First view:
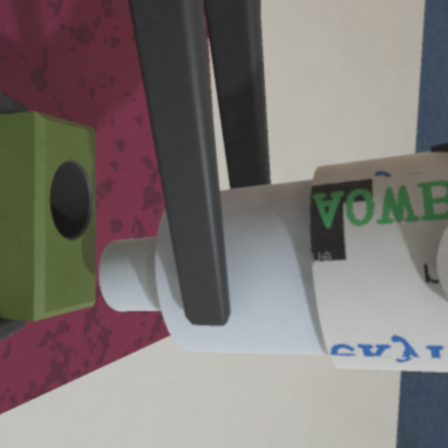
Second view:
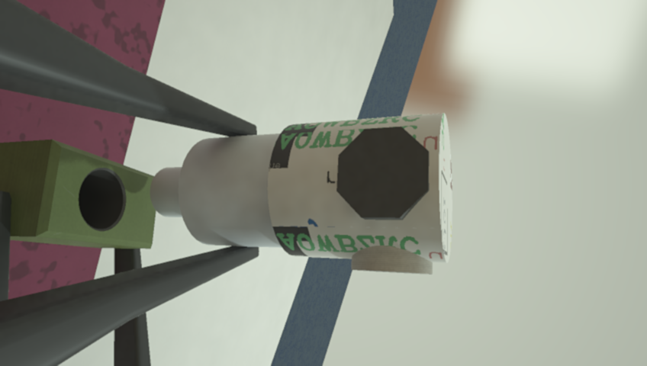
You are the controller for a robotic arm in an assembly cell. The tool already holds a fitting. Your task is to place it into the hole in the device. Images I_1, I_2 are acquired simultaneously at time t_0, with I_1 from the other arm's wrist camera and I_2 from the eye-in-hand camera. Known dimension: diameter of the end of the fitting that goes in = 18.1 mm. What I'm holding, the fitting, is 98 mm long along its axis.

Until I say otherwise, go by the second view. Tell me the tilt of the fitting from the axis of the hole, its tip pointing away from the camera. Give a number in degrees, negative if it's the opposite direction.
+6
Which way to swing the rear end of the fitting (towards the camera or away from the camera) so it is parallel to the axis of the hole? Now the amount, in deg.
Away, 6°
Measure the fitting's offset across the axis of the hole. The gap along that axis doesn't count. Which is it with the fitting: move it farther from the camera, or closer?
Move it closer to the camera, 20.0 mm.
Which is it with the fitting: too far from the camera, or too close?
Too far from the camera, 20.0 mm.
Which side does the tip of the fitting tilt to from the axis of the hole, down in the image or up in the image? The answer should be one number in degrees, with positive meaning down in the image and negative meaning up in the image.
0
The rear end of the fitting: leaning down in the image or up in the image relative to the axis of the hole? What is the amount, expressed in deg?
0°
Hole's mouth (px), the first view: [72, 200]
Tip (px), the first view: [116, 275]
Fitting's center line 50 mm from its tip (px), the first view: [320, 265]
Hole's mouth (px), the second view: [103, 199]
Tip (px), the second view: [167, 192]
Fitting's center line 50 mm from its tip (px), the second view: [292, 190]
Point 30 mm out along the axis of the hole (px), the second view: [185, 197]
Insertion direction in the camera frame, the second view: [-0.97, 0.03, 0.26]
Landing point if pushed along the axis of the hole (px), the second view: [144, 192]
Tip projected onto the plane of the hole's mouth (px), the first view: [84, 273]
